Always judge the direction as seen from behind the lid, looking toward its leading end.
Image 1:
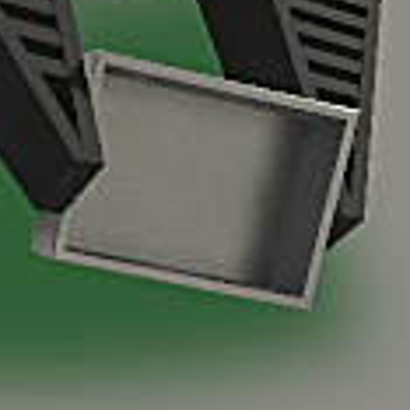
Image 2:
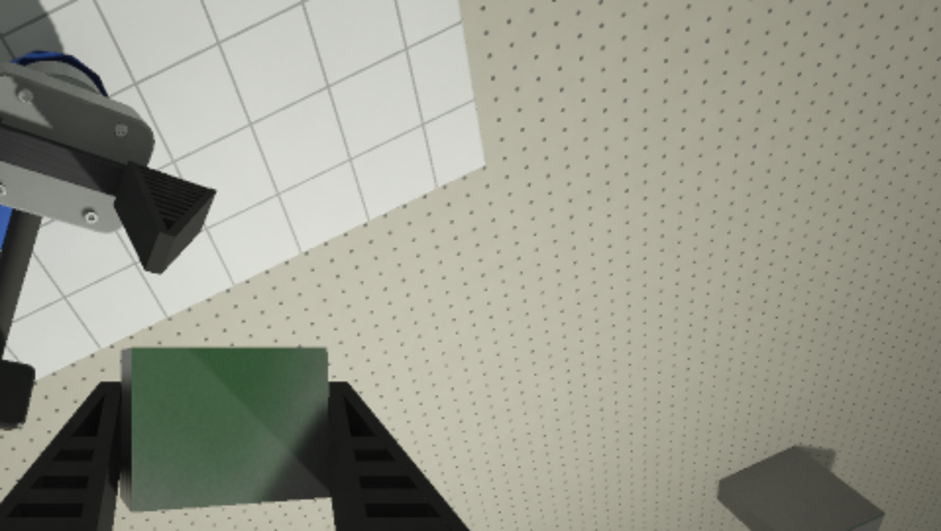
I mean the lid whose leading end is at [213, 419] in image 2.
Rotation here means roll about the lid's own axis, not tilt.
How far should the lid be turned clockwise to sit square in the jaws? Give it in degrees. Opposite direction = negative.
+0.7
